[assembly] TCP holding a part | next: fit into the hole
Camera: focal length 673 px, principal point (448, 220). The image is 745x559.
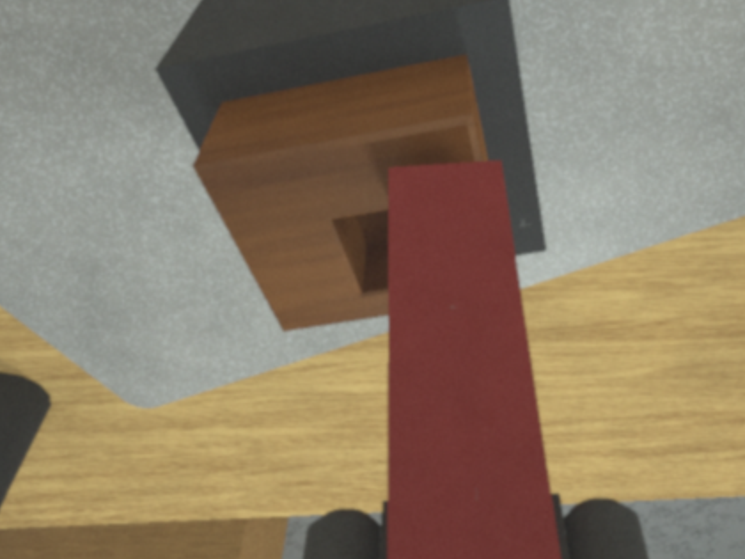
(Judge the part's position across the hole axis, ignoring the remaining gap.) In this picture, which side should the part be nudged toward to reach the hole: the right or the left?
It should be nudged toward the left.
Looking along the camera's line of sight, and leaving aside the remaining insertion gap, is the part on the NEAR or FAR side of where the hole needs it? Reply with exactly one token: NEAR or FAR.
NEAR
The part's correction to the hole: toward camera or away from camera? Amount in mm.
Away from camera, 18.6 mm.
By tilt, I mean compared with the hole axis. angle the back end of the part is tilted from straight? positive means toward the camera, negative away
-10°
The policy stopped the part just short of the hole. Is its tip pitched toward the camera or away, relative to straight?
Its tip is pitched toward the camera.
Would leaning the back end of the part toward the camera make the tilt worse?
No
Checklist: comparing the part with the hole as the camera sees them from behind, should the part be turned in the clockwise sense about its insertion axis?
No
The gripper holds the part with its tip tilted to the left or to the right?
The tip is tilted to the left.
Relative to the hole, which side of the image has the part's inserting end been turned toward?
Left
